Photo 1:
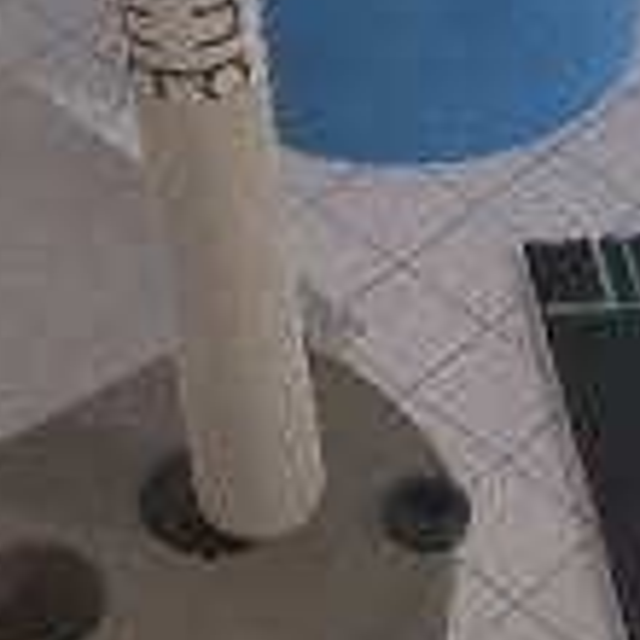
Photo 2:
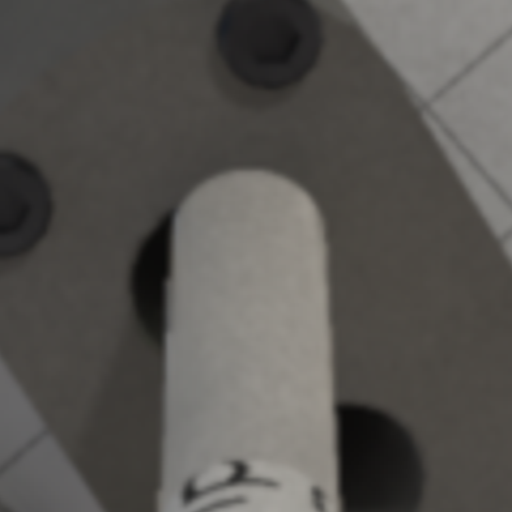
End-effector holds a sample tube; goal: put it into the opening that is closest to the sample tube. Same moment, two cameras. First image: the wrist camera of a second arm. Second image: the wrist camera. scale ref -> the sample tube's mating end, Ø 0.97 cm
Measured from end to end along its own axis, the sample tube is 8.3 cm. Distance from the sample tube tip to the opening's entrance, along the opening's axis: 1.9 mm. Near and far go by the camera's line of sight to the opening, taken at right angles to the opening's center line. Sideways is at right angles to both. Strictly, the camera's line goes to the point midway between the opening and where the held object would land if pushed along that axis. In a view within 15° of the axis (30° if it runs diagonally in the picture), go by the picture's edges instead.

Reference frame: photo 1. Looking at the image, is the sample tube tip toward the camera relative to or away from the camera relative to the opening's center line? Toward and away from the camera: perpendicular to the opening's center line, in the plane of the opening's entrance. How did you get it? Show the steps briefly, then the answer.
Photo 1: tip at (262, 497), opening at (209, 498)
Photo 2: tip at (248, 234), opening at (215, 285)
Let g be the gap along the axis, d the offset away from photo 1's camera, and s the offset to the right in photo 1
s ≈ 4.0 mm
In photo 1 it looks 0.2 mm out along the axis: 0.65 g + 0.76 d - 0.01 s = 0.2
In photo 2 it looks 3.2 mm across the axis (right is positive): -0.87 d + 0.49 s = 3.2
Solving: g = 2.0 mm, d = -1.4 mm
Answer: Toward
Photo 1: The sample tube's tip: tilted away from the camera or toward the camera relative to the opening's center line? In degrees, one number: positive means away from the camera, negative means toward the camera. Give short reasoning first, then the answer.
If it were straight, the sample tube would be seen about 41° from end-on
It's seen about 48° from end-on
Its rear end leans 48 - 41 = 7° away from the camera, so its tip points toward the camera
Answer: -7
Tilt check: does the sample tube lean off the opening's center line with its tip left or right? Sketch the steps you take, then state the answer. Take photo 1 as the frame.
Tip at (262, 497)
30 mm back along its center line: (215, 184)
If it were straight, that would be at (274, 215)
The difference has a component of 60.2 px left
At about 13.96 px/mm, that's 60.2 / 13.96 = 4.3 mm
Its rear end leans asin(4.3 / 30) = 8° that way, so its tip points right
Answer: Right
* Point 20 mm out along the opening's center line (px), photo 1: (214, 317)
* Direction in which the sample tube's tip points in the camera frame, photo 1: [0.12, 0.86, 0.50]
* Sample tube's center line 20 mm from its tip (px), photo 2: (248, 372)
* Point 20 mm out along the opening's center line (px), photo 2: (258, 383)
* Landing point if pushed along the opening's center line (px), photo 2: (243, 226)
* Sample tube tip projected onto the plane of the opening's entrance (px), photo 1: (261, 514)
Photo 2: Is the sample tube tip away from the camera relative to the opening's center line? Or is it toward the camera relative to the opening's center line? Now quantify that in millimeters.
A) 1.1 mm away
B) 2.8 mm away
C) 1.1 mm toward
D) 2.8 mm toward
D
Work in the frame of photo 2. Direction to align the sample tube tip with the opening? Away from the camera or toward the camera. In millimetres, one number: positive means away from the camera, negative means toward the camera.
2.8
